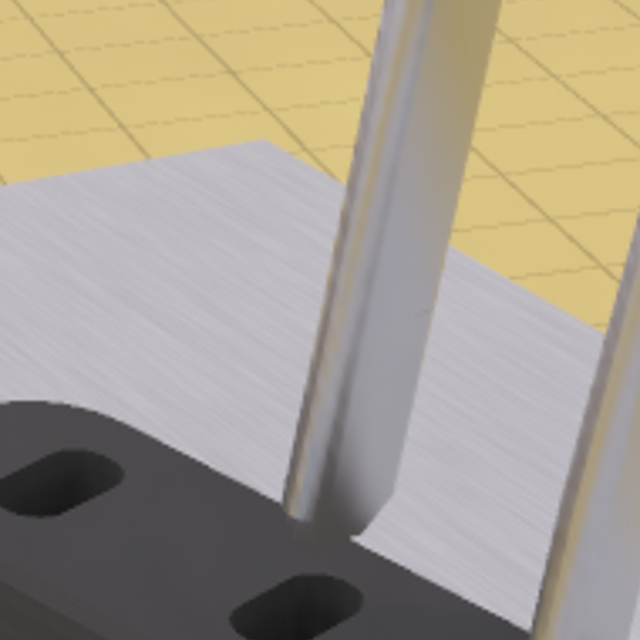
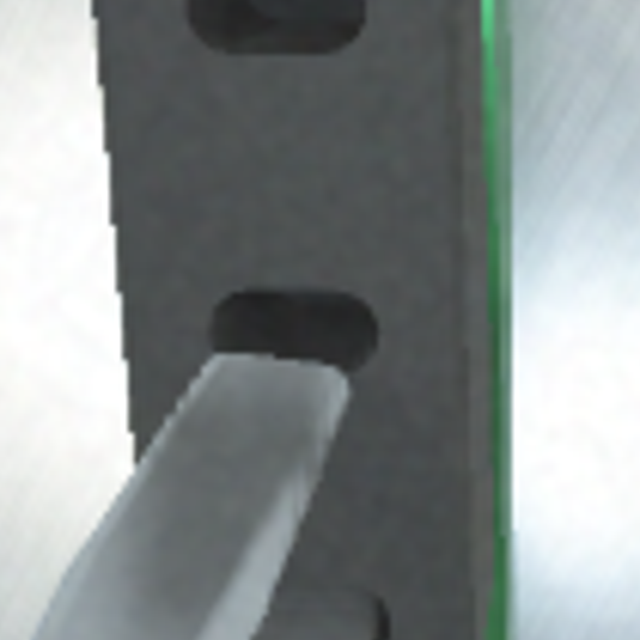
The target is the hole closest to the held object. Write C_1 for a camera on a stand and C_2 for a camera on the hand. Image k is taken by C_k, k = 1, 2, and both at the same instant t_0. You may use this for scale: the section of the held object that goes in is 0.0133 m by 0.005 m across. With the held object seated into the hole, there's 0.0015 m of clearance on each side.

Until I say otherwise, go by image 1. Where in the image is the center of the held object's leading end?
(330, 533)
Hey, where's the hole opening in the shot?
(297, 610)
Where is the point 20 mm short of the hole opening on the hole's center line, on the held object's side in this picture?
(334, 425)
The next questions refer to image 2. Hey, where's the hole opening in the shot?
(293, 333)
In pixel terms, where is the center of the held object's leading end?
(281, 375)
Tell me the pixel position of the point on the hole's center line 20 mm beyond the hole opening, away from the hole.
(263, 383)
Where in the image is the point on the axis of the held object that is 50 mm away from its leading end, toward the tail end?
(191, 544)
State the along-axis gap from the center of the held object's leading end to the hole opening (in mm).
9 mm
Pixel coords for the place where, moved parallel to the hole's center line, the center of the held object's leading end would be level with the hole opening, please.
(295, 352)
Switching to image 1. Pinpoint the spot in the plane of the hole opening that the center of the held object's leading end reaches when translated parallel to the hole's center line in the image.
(313, 618)
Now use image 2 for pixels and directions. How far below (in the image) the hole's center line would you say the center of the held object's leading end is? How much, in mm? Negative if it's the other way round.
2
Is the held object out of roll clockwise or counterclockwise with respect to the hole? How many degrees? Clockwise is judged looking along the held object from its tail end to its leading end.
clockwise, 8°
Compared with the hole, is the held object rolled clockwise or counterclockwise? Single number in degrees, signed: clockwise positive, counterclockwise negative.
8
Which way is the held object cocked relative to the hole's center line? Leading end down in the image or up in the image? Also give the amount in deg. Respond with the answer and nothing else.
0°
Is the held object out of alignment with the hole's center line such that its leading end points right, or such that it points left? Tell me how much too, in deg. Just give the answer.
0°
